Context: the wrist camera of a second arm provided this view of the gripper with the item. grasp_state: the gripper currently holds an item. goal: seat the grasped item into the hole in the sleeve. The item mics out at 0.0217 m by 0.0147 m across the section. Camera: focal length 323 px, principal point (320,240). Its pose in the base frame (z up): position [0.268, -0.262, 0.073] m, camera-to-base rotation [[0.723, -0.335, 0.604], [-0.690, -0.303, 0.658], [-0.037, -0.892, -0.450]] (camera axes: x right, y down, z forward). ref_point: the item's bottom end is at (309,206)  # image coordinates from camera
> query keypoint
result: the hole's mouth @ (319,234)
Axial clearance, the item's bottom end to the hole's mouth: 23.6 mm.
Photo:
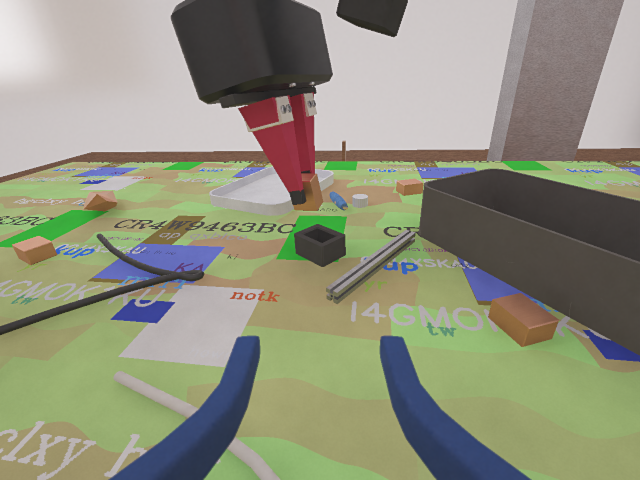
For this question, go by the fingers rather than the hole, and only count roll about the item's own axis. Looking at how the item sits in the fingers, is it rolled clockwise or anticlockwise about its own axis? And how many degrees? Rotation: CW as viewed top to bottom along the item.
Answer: 2 degrees clockwise

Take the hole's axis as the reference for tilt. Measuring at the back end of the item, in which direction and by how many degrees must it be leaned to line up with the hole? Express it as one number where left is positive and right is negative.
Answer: -10°

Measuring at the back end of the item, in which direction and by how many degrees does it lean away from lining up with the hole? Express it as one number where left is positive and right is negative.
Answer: +10°

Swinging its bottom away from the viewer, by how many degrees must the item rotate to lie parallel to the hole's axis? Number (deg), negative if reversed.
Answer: -9

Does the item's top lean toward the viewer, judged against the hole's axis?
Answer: yes

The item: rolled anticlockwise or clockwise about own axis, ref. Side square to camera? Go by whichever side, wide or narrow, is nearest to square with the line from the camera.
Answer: clockwise

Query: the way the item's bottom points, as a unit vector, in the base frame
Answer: [0.23, 0.01, -0.97]

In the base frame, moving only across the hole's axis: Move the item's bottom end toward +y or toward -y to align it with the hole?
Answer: -y

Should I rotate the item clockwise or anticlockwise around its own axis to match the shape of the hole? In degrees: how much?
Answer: 23 degrees clockwise

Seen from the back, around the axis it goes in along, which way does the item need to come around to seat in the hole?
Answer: Clockwise

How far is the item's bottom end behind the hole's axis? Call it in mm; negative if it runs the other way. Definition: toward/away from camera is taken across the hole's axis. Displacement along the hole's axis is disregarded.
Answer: 7.8

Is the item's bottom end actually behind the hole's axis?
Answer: yes

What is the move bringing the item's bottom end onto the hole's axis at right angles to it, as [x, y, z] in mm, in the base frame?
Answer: [0.8, -11.1, 0.0]

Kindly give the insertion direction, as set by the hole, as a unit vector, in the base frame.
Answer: [0.00, 0.00, -1.00]
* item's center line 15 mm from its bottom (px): (305,191)
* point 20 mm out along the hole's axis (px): (318,213)
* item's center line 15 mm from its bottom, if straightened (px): (308,190)
